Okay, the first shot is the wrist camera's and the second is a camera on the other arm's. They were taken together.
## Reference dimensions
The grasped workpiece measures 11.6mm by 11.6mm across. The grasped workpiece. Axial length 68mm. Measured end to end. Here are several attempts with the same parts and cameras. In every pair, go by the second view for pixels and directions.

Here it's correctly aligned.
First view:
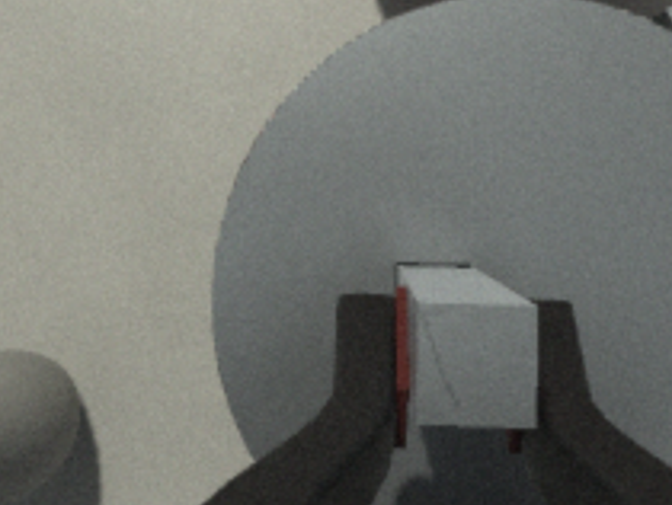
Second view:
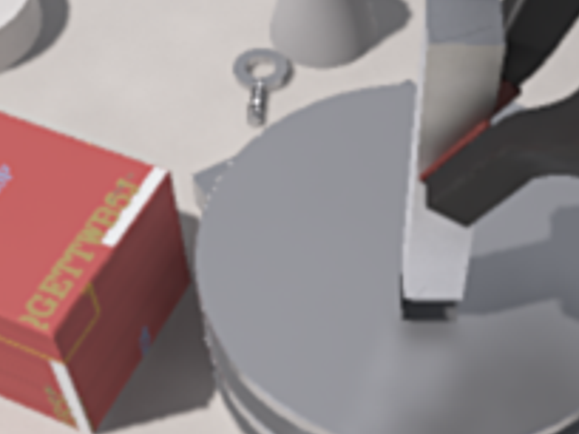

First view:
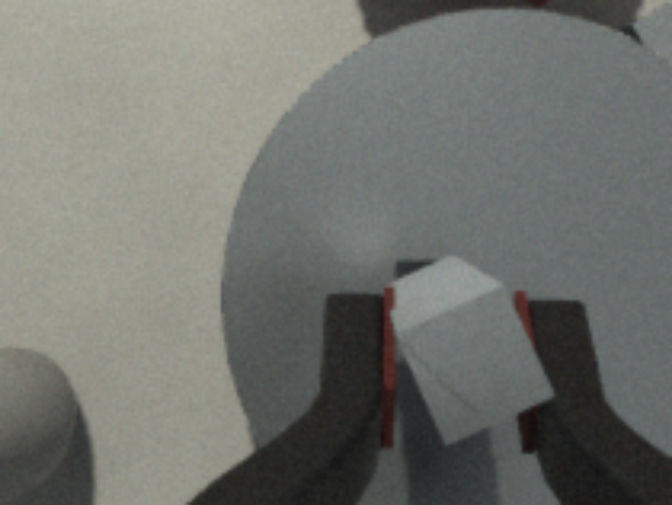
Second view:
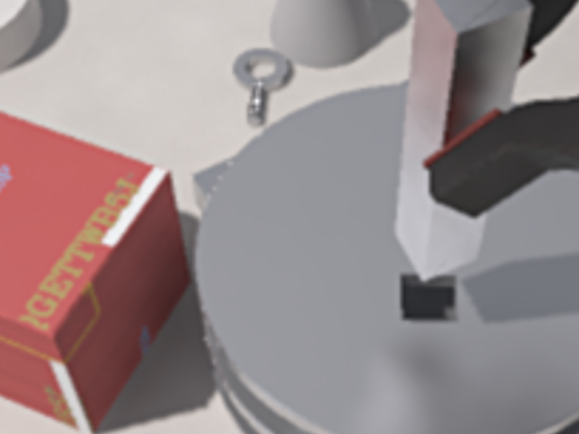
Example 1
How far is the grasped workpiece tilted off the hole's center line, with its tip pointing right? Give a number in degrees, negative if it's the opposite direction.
-1
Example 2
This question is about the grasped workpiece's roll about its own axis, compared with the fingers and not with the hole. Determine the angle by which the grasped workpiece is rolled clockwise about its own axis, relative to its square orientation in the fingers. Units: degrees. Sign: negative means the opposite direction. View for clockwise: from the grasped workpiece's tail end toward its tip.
-26
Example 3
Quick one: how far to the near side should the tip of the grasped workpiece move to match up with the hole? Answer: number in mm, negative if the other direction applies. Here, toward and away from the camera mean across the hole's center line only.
-2.7
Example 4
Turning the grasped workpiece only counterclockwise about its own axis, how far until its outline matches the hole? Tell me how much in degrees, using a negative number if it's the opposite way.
-26
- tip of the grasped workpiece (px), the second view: [435, 246]
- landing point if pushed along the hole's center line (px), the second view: [428, 308]

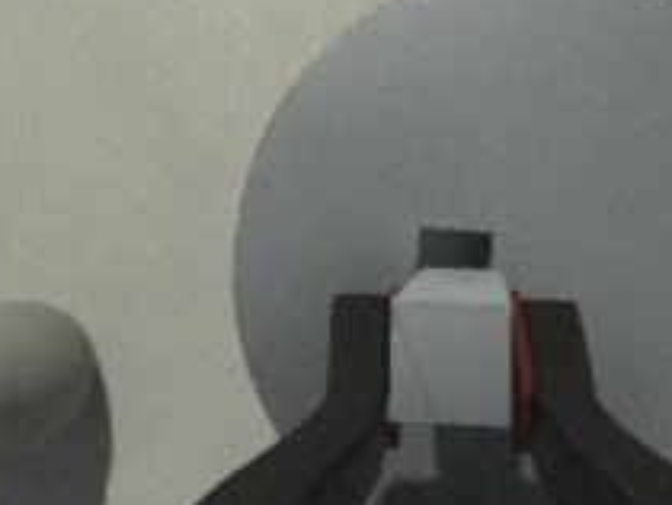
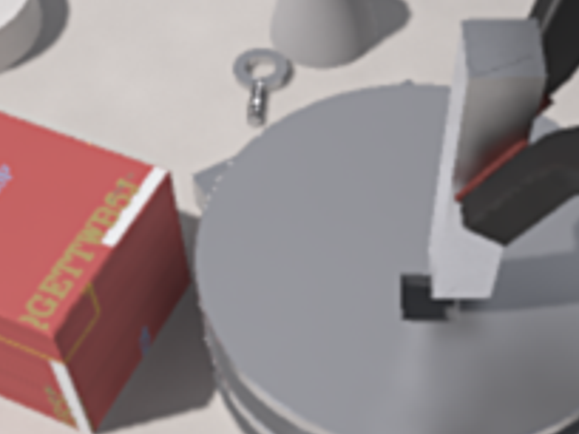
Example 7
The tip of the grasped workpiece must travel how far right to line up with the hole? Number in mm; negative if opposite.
-5.4
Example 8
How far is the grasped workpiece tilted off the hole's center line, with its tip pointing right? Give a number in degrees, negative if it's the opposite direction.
-1
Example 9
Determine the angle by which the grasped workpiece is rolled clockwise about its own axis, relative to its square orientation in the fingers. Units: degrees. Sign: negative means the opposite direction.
0
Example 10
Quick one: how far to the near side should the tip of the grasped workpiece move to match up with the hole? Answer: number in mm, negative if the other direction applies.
1.9
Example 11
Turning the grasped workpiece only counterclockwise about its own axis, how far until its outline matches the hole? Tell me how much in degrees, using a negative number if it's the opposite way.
-3
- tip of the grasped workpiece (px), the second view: [459, 272]
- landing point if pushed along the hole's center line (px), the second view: [455, 294]

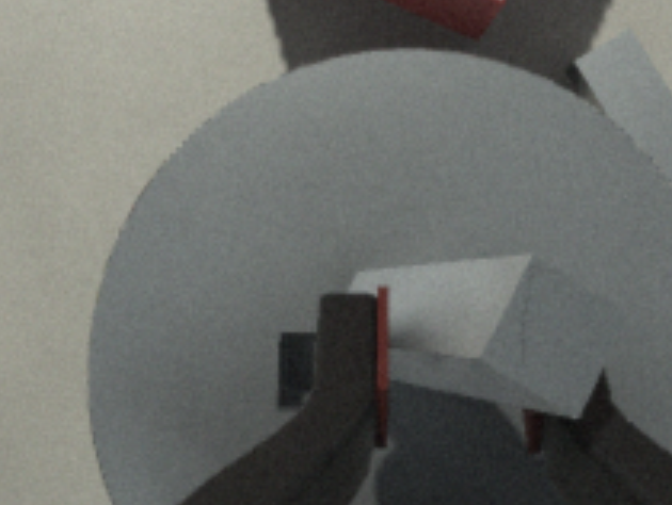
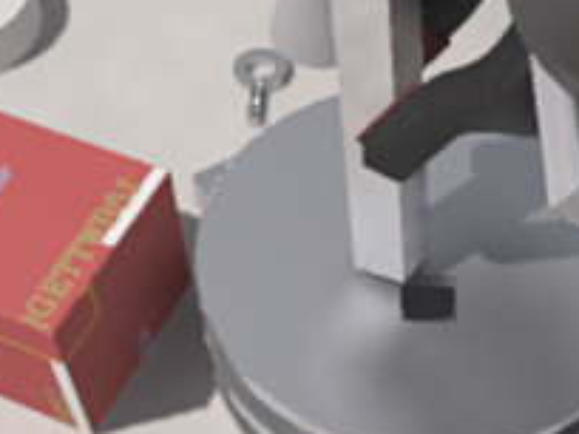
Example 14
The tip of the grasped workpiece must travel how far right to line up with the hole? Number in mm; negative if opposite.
8.5
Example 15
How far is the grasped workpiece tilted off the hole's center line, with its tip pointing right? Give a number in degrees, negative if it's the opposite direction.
6
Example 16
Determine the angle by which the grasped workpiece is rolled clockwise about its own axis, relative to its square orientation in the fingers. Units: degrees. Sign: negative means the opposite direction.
28
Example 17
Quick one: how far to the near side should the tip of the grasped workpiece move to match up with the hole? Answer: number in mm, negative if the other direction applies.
7.4
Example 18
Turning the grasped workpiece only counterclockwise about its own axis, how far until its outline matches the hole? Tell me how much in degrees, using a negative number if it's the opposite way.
29
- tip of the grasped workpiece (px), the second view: [392, 259]
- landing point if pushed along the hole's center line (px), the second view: [392, 265]
